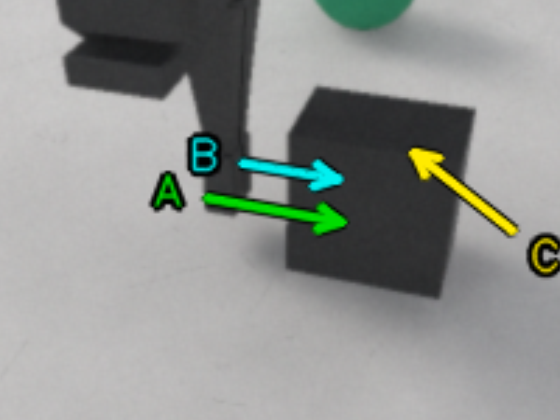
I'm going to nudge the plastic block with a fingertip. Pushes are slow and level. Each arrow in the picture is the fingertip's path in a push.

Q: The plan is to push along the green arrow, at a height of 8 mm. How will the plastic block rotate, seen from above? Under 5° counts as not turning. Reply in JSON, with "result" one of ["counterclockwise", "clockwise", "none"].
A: {"result": "none"}
